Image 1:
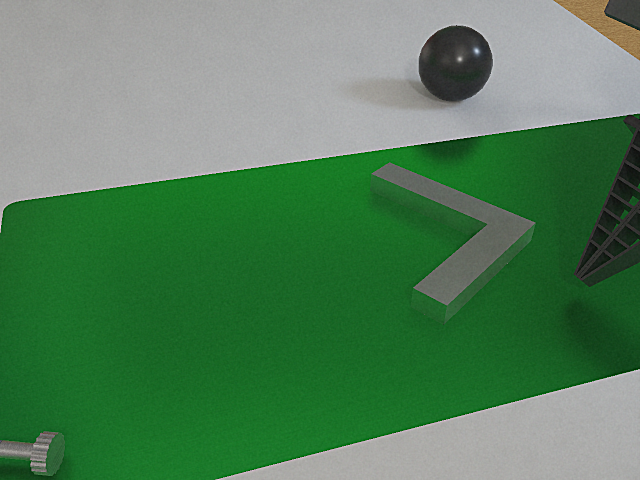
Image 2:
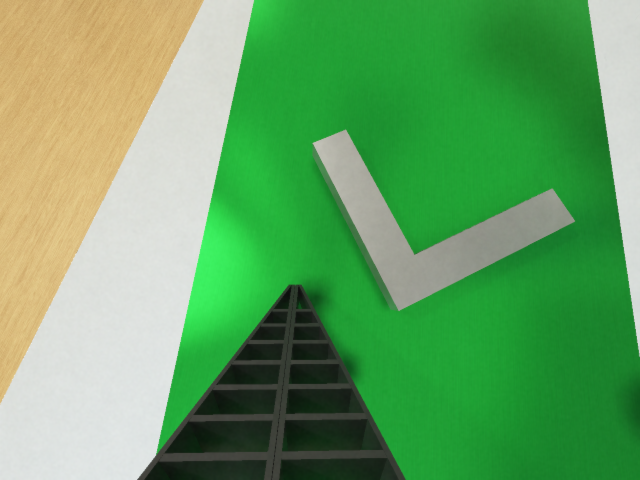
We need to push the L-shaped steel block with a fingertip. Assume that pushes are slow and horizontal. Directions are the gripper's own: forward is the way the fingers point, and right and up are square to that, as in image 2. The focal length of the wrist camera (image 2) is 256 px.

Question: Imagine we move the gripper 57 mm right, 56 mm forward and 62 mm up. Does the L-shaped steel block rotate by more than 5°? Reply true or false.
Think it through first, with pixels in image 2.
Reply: The push goes from (295, 292) to (386, 161).
In image 2, it goes mostly up.
The center of mass is at (423, 228).
The push's line passes left of the center of mass.
Pushing up, left of the center of mass, turns it clockwise.
Answer: true

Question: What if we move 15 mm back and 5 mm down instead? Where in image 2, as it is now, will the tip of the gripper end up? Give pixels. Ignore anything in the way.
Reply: (294, 318)

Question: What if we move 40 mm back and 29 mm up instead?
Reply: (286, 304)
